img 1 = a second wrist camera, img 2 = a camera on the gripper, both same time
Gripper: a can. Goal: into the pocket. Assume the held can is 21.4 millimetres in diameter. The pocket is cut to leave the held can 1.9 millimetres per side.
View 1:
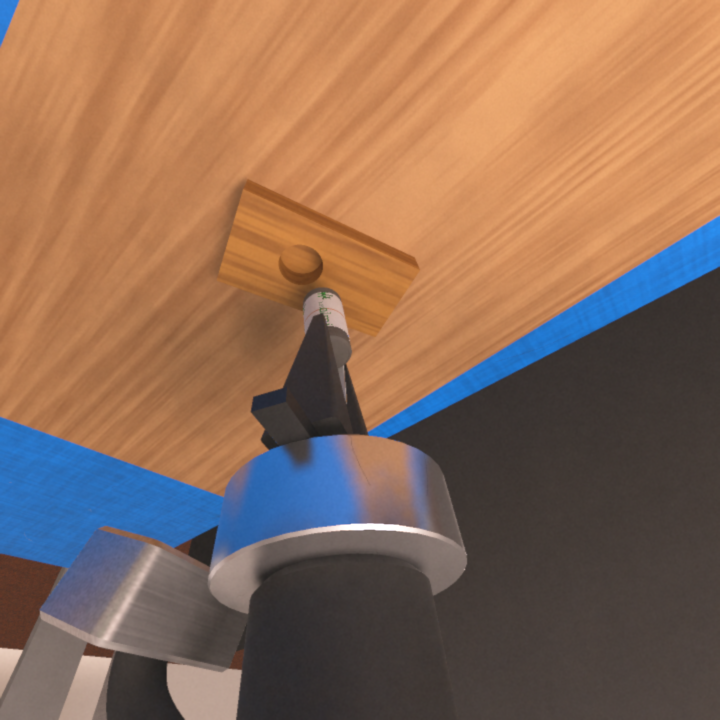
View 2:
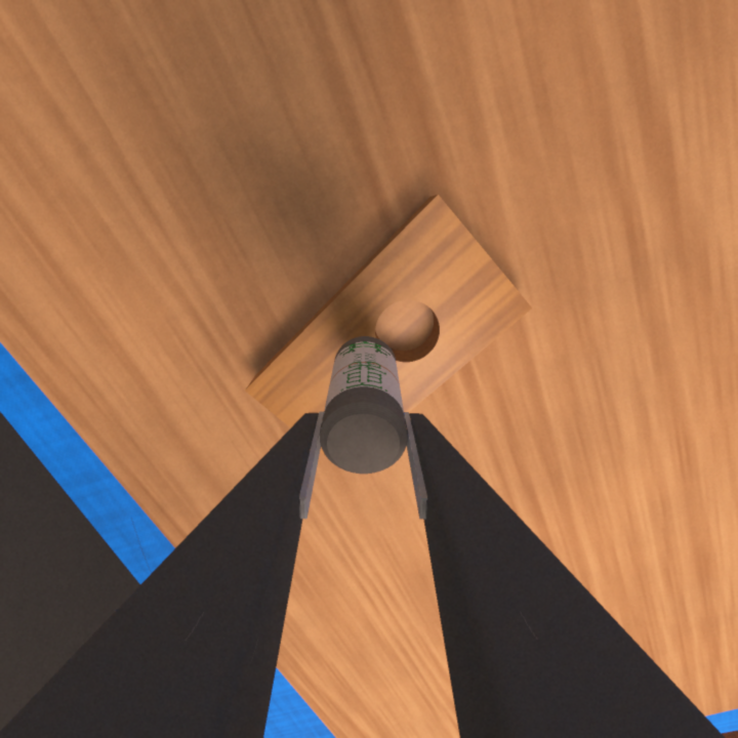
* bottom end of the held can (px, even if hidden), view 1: [322, 302]
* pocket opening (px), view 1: [301, 265]
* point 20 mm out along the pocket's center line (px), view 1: [299, 283]
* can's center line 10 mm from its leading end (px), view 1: [323, 312]
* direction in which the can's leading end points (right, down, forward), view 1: [-0.15, -0.65, 0.74]
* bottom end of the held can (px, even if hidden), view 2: [365, 362]
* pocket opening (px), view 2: [407, 332]
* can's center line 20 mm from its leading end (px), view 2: [364, 390]
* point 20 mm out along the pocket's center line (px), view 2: [413, 348]
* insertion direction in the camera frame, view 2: [-0.01, -0.38, 0.93]
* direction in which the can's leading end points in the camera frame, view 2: [0.00, -0.43, 0.90]
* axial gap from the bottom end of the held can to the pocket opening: 17.6 mm
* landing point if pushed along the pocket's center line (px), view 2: [365, 346]
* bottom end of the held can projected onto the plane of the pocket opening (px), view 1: [321, 286]

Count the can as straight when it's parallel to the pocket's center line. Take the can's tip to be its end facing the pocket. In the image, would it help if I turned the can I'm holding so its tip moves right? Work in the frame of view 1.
Yes

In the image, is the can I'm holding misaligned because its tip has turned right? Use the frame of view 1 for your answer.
No

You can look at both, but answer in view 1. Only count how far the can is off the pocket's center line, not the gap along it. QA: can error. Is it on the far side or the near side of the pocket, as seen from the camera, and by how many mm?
Far side, 12.6 mm
